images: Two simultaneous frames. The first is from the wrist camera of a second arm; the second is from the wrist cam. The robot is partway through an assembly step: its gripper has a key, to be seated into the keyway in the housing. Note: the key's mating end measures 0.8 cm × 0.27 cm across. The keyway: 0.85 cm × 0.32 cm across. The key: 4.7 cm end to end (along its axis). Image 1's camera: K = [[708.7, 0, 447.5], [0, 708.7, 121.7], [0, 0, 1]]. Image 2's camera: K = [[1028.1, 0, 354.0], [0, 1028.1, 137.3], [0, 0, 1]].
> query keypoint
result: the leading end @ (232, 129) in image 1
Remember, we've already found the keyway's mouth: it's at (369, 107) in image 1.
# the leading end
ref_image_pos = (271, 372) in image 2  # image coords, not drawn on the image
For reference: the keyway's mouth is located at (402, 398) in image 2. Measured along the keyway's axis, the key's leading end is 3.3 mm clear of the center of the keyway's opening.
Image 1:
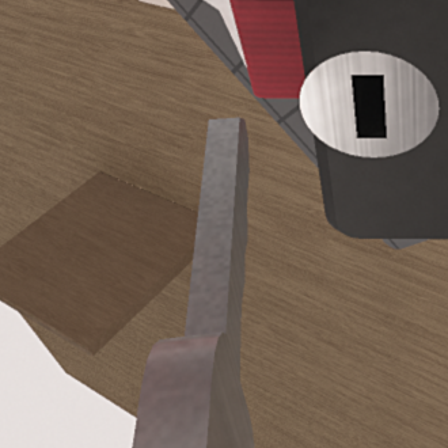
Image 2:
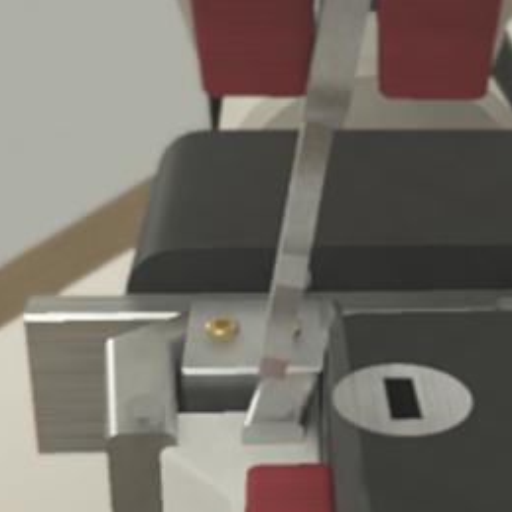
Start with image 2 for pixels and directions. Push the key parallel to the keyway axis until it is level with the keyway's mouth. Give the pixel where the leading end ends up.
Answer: (271, 401)
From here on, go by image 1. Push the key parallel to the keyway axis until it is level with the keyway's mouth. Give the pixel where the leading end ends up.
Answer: (239, 107)
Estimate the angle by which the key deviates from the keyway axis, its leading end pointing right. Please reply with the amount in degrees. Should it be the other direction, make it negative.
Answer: -9.3
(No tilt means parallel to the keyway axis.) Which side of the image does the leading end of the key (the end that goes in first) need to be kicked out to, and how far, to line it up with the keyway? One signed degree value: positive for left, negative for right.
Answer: -9.3°
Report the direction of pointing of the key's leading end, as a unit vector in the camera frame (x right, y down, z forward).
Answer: [-0.18, -0.65, 0.74]
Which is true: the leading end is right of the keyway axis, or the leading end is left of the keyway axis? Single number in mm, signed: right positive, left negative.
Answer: -12.6
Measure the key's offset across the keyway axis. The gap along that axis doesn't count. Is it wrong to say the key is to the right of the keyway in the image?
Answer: Yes
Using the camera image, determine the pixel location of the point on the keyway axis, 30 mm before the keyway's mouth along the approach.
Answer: (336, 388)
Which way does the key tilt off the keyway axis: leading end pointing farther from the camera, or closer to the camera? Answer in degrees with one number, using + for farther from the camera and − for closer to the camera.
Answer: 3.0
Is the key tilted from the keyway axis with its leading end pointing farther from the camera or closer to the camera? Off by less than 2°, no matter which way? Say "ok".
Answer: Farther
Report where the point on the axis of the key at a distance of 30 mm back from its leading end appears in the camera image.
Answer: (210, 429)
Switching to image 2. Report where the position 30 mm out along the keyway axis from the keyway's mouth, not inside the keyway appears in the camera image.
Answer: (412, 108)
